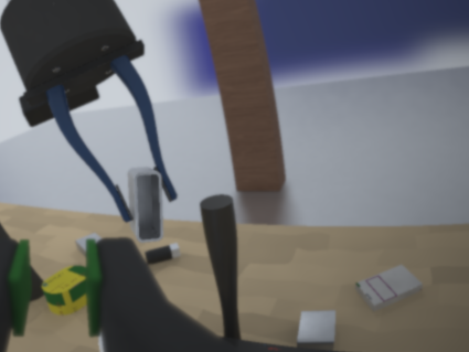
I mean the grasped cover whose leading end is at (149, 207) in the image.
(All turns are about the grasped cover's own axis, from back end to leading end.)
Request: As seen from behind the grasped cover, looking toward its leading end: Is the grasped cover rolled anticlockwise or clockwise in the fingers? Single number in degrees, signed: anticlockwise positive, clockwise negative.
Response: 21
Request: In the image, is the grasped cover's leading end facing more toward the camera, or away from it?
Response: toward
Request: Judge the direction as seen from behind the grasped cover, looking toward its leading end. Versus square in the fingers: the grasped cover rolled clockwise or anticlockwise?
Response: anticlockwise
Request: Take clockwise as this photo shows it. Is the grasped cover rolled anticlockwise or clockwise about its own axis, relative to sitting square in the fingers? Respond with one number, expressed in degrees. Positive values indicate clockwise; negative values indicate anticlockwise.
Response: 21
